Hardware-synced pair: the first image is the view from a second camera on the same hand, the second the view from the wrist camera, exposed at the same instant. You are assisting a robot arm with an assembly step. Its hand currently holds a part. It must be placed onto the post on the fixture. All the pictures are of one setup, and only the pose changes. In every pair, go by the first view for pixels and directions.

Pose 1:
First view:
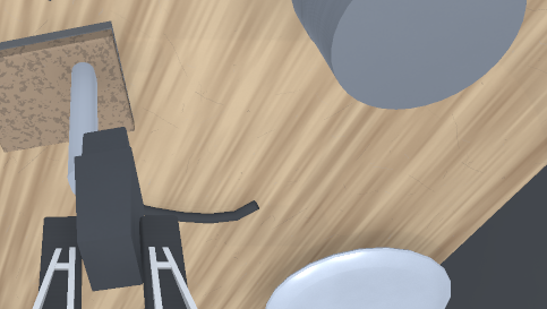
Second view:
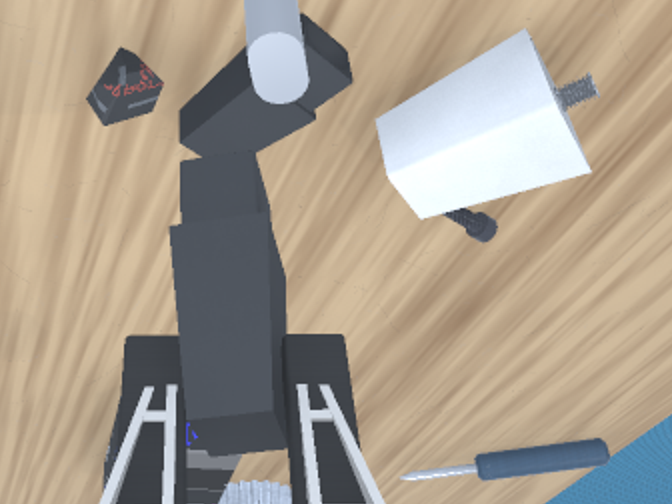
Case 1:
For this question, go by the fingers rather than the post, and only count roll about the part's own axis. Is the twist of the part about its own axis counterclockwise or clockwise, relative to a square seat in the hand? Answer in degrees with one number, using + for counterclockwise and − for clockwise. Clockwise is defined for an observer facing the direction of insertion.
+12

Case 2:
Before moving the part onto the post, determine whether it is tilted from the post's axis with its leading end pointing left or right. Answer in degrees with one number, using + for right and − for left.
+1

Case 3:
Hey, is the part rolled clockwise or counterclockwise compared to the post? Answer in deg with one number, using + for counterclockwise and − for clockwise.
-1

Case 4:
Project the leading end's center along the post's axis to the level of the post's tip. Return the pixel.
[109, 140]

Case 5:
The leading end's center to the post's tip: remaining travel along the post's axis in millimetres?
6.6 mm

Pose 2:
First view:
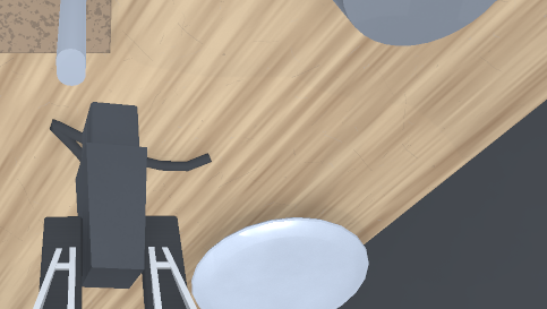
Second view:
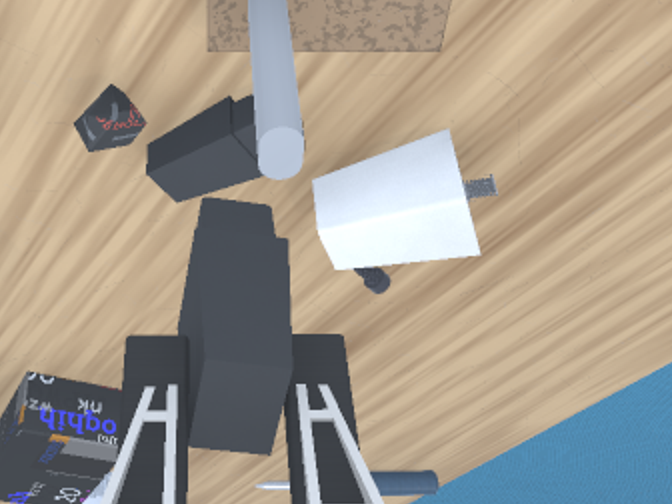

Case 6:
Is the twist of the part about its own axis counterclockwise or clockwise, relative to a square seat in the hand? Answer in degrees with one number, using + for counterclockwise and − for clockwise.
-9

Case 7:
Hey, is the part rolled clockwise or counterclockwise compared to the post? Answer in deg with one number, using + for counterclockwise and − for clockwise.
-9

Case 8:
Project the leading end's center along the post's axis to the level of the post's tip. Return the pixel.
[106, 68]

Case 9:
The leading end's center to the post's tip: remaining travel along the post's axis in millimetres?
27.1 mm

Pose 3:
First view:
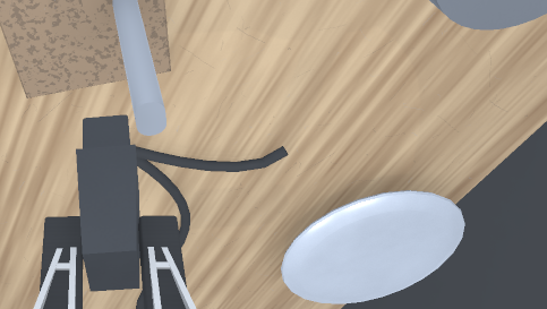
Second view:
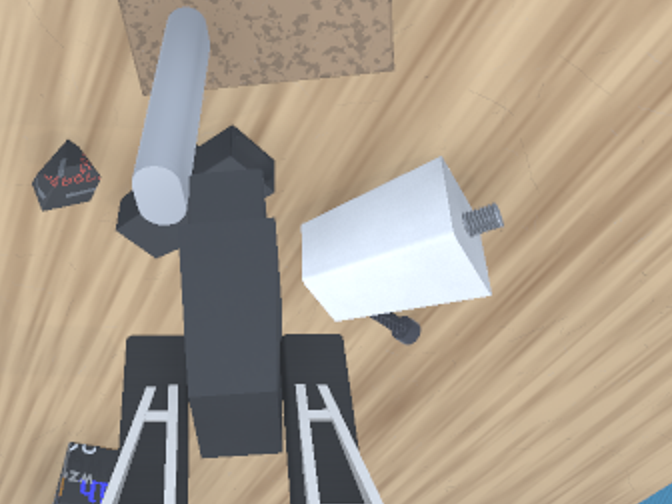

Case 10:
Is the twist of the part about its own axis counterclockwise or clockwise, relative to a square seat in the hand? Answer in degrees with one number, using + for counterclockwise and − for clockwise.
+6

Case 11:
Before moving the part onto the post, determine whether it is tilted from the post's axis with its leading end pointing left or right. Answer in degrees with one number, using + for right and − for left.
+4

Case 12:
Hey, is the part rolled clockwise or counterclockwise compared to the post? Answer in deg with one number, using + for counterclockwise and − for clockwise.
-4

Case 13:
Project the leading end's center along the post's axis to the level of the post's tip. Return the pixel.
[106, 127]

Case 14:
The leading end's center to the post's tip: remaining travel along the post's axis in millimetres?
5.0 mm

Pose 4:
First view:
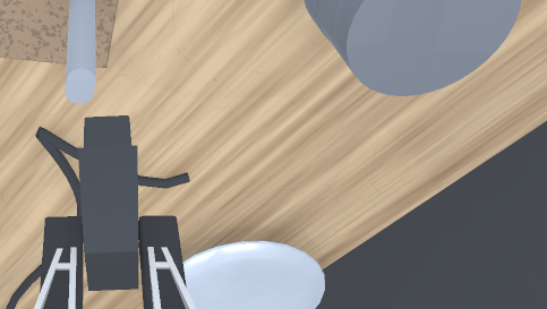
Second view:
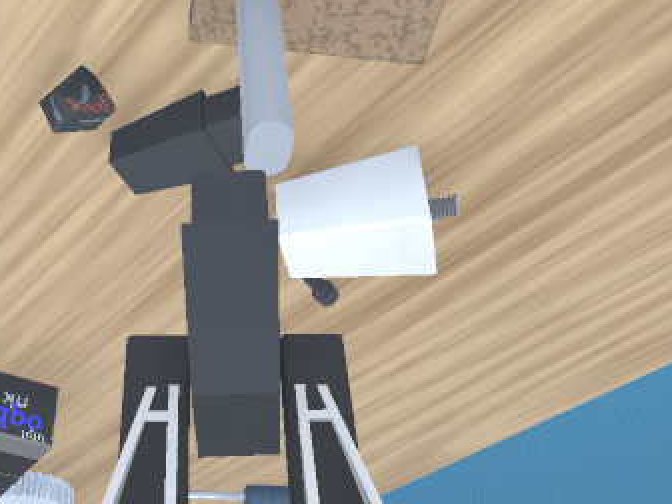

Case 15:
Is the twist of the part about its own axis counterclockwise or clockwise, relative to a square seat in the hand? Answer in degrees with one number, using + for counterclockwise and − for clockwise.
+3

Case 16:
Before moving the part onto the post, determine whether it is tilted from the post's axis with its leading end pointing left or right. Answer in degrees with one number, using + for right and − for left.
0

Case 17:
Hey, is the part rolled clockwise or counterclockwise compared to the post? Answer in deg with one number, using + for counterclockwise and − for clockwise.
+10

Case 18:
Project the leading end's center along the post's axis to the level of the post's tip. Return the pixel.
[106, 94]

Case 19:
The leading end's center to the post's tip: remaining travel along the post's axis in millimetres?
21.8 mm

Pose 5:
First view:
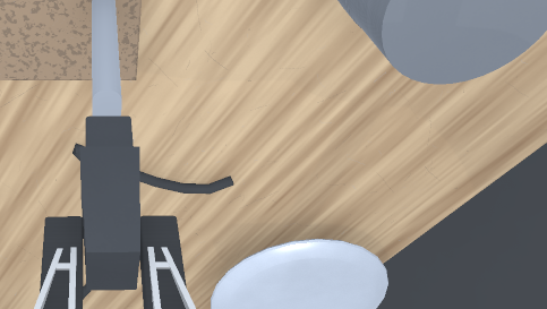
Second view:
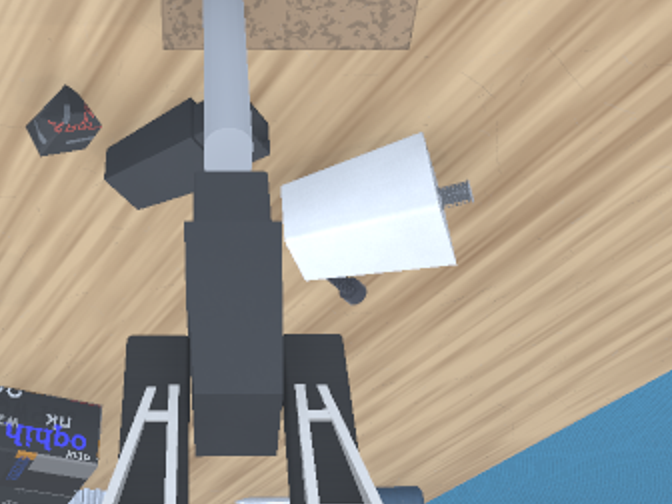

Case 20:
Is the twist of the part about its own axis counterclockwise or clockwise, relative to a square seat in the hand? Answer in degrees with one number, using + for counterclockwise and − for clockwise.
0

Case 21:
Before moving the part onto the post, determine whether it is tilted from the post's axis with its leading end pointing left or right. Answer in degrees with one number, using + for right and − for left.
0

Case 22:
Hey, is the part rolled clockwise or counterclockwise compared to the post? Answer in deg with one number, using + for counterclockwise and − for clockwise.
0

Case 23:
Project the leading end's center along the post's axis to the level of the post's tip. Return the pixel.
[106, 107]

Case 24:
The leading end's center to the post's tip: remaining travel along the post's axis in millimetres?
15.0 mm
